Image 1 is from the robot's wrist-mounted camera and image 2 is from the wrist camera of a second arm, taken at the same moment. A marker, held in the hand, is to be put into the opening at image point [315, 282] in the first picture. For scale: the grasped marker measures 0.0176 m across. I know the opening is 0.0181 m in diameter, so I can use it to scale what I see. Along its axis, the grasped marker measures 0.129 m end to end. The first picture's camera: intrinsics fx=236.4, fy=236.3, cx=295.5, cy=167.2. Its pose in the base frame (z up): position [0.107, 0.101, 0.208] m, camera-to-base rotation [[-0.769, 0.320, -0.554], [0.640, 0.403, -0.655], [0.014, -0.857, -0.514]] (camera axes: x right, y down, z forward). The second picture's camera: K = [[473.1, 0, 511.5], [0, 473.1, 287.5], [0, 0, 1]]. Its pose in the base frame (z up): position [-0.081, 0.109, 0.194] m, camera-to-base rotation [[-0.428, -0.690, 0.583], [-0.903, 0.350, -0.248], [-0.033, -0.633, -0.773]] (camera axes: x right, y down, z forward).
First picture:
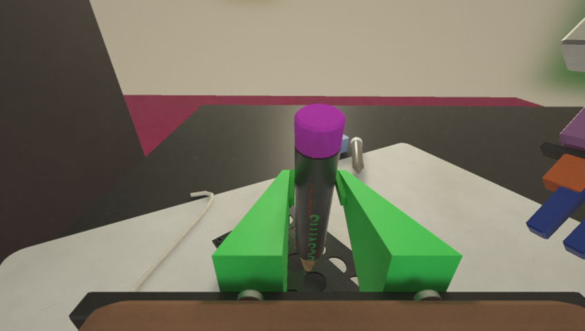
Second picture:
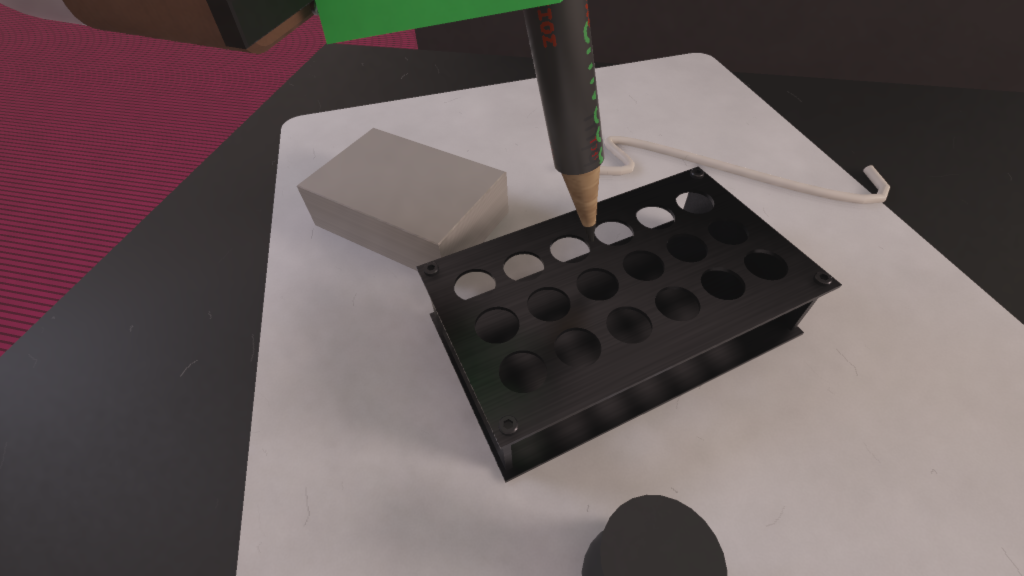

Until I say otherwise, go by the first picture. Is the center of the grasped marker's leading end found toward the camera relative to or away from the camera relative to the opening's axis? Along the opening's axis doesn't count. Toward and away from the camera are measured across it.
Toward

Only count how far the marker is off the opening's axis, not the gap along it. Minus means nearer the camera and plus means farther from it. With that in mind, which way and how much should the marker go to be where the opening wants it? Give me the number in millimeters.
+6.1 mm
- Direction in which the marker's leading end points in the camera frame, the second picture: [0.23, 0.67, 0.71]
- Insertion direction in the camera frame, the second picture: [0.03, 0.63, 0.77]
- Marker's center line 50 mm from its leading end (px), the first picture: [310, 236]
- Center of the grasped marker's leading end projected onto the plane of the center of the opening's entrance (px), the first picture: [306, 288]
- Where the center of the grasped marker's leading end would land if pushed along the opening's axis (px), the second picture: [587, 270]
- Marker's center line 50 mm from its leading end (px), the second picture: [574, 129]

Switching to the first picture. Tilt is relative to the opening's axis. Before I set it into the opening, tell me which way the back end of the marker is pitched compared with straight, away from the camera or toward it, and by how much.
Toward the camera by 12°
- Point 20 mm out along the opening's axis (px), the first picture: [316, 265]
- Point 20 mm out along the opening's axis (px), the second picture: [603, 251]
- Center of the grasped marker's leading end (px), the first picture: [307, 273]

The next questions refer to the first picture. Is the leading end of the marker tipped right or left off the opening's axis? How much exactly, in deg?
Left, 1 deg
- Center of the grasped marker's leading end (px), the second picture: [591, 240]
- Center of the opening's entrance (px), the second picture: [597, 283]

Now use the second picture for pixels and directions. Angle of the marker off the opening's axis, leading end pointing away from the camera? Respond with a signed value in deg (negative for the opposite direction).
-1

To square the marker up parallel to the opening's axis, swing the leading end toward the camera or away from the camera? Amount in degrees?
Away, 1 deg

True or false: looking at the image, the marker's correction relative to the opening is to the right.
True

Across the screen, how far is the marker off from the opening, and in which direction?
5.1 mm to the left
